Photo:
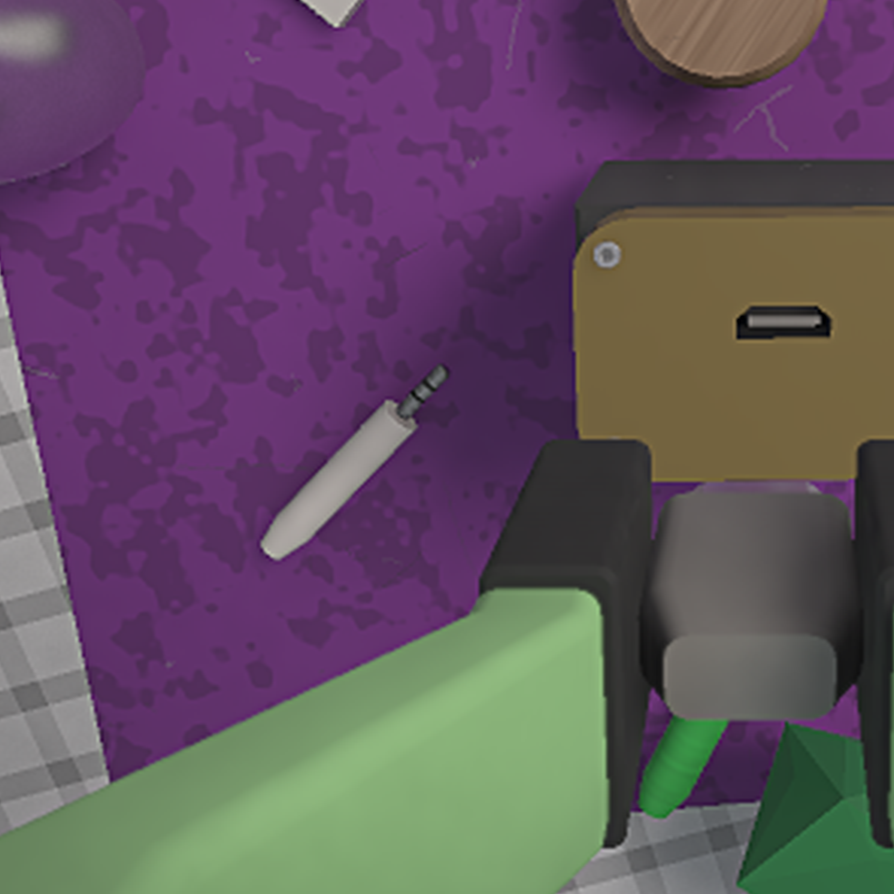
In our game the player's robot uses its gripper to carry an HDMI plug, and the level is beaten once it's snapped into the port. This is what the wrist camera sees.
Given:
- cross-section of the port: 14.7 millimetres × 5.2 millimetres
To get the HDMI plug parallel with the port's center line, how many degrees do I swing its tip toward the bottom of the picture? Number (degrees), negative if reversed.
+1.5
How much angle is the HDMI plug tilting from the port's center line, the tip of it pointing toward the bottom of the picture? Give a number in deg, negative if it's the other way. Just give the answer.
-1.5
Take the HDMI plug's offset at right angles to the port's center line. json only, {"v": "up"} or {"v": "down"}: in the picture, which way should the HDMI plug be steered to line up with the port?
{"v": "down"}
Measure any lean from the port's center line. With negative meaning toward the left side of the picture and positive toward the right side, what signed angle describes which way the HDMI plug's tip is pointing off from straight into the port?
+2.0°
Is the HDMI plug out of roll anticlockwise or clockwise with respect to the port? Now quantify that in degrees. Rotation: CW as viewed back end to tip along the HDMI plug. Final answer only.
0.0°
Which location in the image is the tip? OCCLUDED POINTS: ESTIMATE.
[756, 502]
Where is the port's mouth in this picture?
[783, 322]
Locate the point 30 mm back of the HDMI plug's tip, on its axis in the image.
[751, 649]
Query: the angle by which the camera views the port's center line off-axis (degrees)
13.1°
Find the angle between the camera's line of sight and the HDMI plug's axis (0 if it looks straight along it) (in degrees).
21.5°
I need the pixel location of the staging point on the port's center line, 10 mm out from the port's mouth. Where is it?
[786, 337]
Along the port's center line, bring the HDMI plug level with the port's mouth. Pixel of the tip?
[743, 305]
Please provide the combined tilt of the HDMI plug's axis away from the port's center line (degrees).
2.5°
